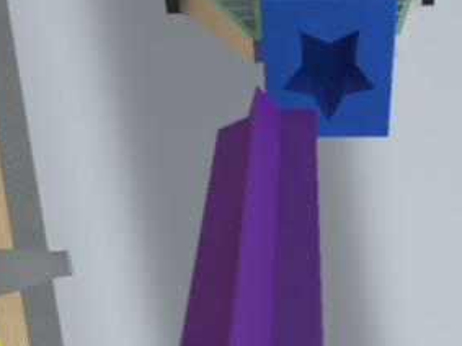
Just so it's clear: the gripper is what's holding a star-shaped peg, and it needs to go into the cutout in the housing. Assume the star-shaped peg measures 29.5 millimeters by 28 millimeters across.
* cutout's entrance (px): (328, 73)
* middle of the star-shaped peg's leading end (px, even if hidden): (270, 132)
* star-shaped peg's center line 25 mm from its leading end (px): (267, 177)
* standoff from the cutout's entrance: 20.9 mm
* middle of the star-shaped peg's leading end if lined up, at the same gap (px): (331, 97)
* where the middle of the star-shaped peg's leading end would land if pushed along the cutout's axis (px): (272, 106)
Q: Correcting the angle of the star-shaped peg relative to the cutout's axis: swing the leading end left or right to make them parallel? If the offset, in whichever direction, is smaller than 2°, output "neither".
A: neither
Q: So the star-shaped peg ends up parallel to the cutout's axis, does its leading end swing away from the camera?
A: yes
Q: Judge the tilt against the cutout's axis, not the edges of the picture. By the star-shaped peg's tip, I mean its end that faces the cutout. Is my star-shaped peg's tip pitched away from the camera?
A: No.
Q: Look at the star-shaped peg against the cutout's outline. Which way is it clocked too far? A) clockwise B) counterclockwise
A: A
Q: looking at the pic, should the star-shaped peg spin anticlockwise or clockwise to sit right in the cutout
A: anticlockwise
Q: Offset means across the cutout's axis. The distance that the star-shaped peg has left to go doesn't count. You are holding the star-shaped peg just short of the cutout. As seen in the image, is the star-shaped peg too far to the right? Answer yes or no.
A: No
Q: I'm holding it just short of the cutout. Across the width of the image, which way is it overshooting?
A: To the left.
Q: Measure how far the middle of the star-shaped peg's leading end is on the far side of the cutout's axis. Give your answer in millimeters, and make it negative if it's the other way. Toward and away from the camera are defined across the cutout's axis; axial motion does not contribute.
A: 10.6
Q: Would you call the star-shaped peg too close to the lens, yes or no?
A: No
